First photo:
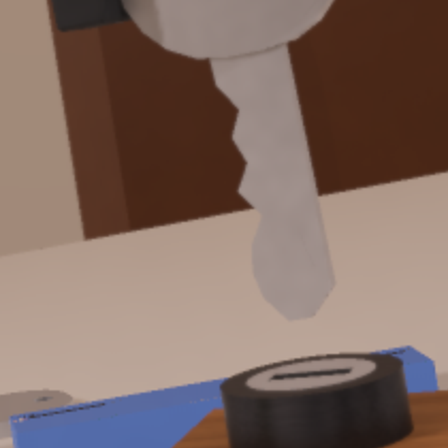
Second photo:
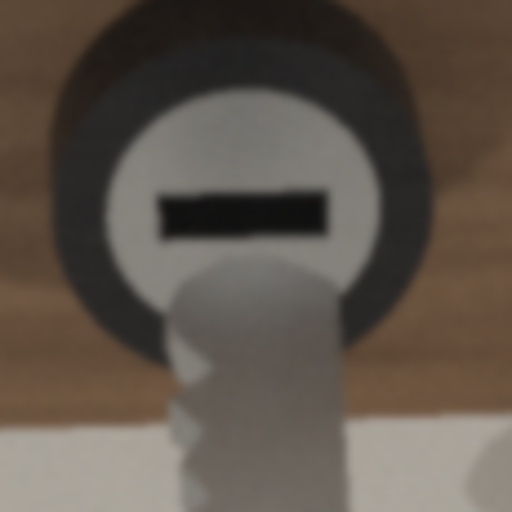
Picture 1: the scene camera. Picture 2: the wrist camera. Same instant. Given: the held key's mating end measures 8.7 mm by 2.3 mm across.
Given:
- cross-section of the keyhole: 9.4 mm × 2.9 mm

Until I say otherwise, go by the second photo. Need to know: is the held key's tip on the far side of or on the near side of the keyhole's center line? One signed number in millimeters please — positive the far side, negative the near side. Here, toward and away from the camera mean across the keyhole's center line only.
0.0
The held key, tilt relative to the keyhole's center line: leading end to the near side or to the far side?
far side
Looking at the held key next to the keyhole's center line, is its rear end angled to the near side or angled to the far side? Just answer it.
near side
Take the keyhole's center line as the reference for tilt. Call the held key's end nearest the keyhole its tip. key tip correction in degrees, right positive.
-3.0
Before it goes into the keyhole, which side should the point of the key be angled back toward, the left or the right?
It should be angled back toward the left.
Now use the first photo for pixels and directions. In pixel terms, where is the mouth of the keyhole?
(311, 374)
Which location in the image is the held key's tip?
(302, 317)
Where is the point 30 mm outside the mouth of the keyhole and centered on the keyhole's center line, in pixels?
(269, 112)
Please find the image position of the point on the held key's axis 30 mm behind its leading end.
(248, 57)
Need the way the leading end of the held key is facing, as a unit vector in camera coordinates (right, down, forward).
[0.19, 0.98, -0.09]
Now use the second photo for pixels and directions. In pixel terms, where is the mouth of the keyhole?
(243, 215)
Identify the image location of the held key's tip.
(251, 275)
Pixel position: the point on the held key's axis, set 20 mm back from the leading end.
(254, 468)
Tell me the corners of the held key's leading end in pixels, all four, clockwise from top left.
(226, 255), (276, 255), (276, 295), (226, 295)
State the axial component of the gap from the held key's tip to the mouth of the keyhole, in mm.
6.5 mm
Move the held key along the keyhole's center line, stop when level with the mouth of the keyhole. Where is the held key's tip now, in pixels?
(244, 215)
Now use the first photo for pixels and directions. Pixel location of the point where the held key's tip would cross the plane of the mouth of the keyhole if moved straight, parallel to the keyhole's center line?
(311, 374)
